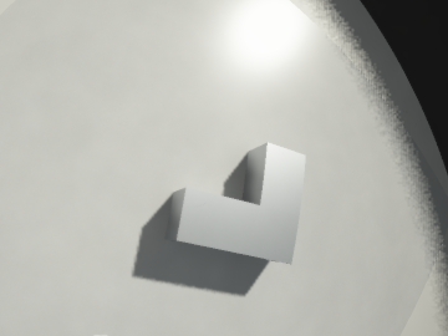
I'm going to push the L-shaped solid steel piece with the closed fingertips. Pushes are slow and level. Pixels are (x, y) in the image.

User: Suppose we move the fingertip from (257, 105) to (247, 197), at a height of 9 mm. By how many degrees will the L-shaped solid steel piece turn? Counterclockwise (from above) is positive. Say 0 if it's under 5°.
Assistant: 0
